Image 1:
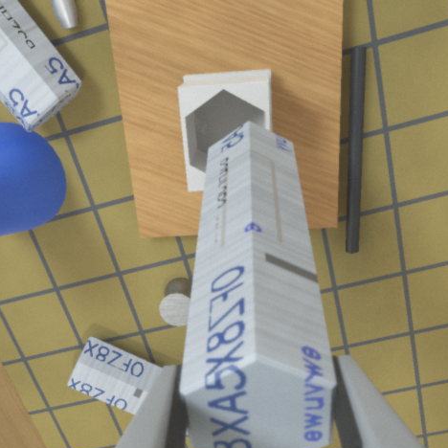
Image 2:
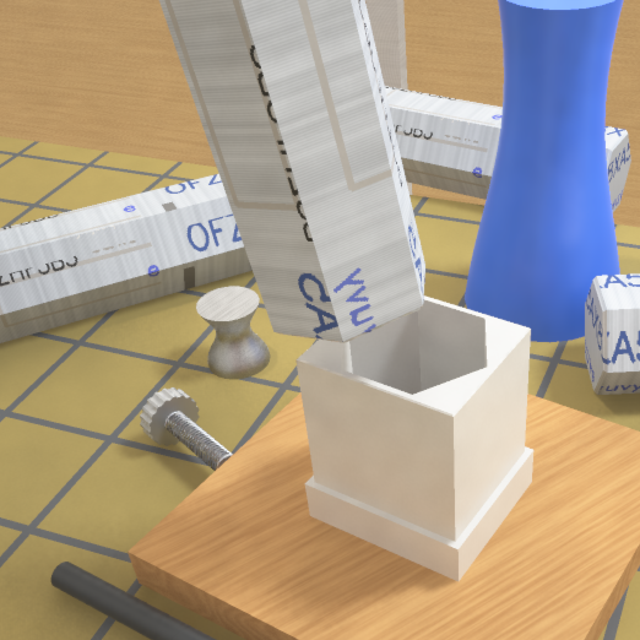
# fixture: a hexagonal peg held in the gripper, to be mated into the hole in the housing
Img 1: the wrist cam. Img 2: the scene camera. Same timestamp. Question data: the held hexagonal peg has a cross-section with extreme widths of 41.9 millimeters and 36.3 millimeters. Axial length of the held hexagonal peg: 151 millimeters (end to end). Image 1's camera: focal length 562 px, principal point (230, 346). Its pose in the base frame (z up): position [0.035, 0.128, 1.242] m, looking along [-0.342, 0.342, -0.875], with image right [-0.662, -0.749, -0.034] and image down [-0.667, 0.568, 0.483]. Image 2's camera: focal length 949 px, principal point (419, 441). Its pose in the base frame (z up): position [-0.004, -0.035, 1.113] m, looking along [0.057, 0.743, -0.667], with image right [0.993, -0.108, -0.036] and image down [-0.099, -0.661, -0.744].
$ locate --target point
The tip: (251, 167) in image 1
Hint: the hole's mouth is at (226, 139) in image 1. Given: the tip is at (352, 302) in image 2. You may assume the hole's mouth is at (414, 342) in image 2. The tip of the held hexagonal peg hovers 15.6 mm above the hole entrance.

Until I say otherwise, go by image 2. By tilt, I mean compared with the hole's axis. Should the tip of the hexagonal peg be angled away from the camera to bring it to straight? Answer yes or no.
yes
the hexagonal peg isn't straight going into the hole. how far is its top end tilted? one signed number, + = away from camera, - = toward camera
+7°
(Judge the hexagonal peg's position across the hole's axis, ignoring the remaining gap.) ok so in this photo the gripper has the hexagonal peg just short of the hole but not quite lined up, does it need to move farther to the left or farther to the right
farther to the right
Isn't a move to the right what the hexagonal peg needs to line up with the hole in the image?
Yes
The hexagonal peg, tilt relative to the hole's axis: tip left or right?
Right
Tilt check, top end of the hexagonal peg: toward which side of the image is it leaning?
Left
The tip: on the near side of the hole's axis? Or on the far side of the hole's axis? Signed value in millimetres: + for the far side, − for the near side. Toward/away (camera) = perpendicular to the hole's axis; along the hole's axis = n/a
-3
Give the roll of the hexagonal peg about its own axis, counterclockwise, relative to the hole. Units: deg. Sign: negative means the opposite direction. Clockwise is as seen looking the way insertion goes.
0
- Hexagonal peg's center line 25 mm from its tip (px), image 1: (252, 192)
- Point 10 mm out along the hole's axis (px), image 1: (225, 142)
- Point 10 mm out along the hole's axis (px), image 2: (413, 310)
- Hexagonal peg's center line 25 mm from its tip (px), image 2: (325, 206)
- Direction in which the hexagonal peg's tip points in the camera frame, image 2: [0.21, 0.79, 0.57]
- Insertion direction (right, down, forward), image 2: [0.04, 0.74, 0.67]
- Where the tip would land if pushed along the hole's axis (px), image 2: (357, 353)
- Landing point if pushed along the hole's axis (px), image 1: (251, 160)
